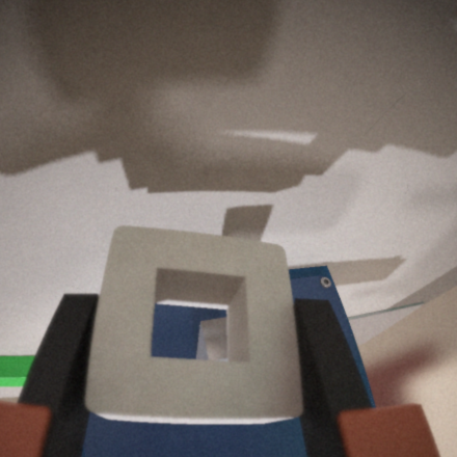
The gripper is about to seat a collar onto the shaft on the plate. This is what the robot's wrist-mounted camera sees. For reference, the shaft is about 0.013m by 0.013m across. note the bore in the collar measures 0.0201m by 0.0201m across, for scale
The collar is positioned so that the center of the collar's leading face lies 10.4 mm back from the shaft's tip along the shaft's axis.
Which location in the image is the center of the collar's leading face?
[190, 340]
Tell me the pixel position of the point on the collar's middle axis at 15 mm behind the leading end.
[199, 318]
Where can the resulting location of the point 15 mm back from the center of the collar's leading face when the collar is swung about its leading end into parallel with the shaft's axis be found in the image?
[191, 318]
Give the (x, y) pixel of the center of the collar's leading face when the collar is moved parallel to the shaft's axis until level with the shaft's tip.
[189, 351]
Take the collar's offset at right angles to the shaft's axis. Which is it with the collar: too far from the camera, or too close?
Too close to the camera, 7 mm.
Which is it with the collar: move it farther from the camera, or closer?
Move it farther from the camera, 7 mm.
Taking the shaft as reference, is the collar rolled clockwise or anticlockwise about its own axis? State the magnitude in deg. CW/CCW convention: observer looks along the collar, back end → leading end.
clockwise, 12°
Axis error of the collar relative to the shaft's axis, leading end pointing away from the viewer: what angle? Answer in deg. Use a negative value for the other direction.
-2
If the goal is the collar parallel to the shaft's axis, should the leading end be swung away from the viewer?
yes
